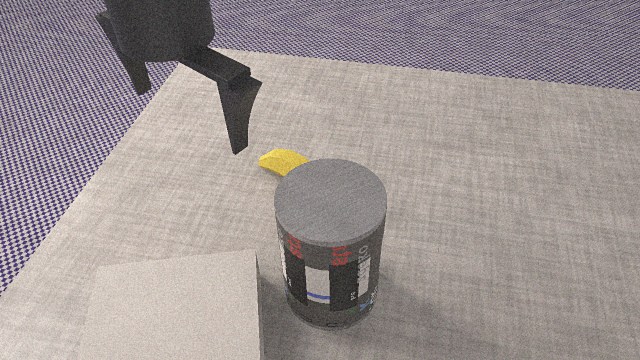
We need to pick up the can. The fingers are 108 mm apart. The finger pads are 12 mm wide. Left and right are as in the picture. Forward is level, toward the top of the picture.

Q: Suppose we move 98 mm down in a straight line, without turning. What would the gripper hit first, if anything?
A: Nothing
